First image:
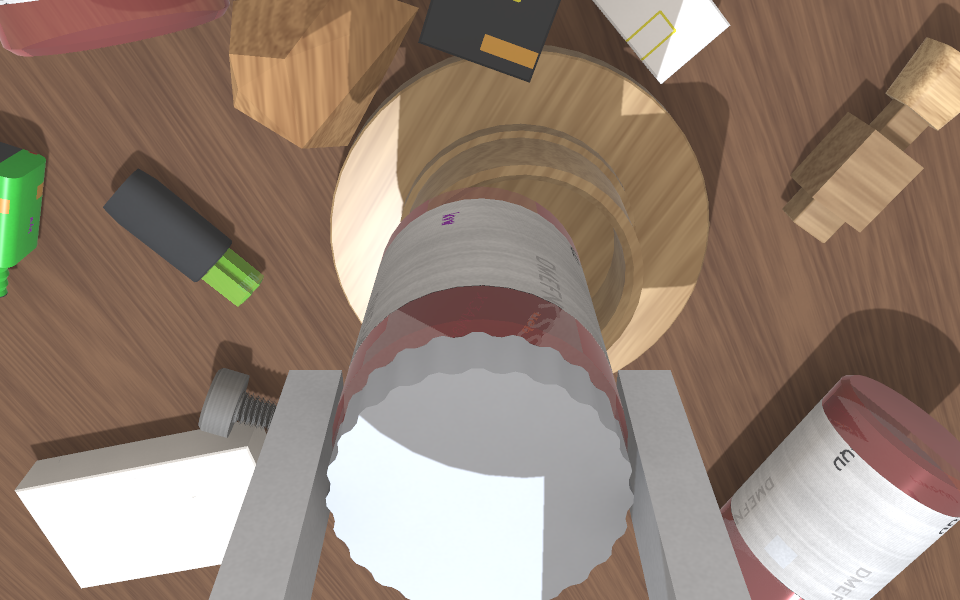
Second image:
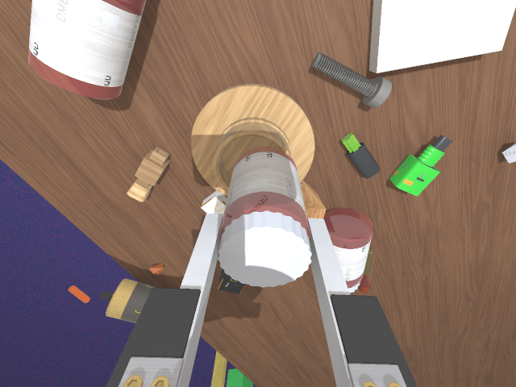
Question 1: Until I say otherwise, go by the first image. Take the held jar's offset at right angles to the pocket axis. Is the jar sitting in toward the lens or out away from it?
in

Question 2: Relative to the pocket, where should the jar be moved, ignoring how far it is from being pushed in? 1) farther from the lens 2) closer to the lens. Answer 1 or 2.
1

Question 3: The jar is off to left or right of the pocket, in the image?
Left

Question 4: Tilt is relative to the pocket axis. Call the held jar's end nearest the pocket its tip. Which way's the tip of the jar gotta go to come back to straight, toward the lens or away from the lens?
Toward
